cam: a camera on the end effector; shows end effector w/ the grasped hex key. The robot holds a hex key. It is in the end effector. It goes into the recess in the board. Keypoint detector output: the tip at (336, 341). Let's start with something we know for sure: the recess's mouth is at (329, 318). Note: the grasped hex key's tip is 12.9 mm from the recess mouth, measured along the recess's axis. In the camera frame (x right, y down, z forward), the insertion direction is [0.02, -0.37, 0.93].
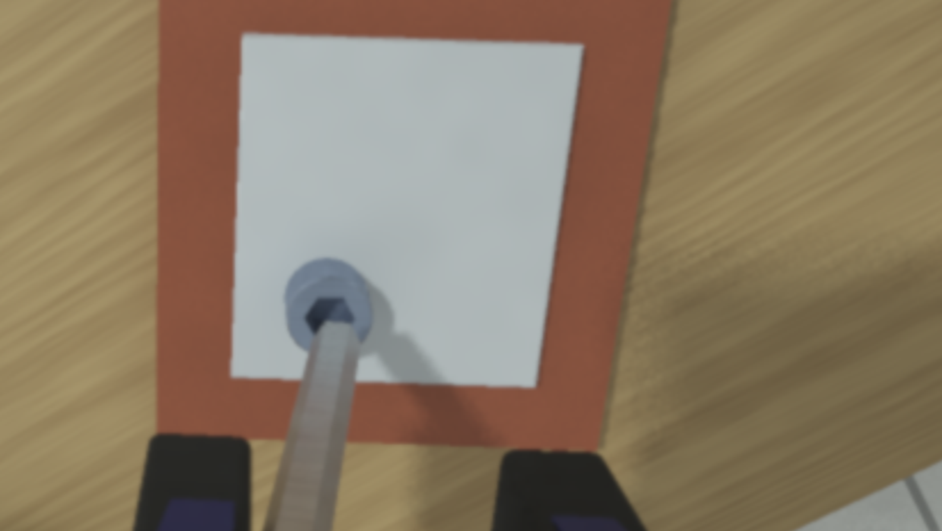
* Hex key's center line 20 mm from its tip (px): (324, 401)
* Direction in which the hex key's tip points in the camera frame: [0.16, -0.37, 0.92]
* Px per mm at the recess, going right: 6.8
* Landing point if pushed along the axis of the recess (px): (330, 308)
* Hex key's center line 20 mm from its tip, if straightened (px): (347, 402)
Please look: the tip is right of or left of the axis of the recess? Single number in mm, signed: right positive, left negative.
0.4
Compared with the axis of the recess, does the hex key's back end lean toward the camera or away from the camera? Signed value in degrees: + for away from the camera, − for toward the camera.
-2
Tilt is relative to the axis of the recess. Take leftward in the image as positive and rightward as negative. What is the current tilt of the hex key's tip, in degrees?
-8°
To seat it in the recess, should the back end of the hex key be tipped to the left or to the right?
right
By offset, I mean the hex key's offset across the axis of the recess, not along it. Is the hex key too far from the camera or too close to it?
Too close to the camera, by 1.5 mm.
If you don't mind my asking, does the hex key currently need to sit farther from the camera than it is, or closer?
farther
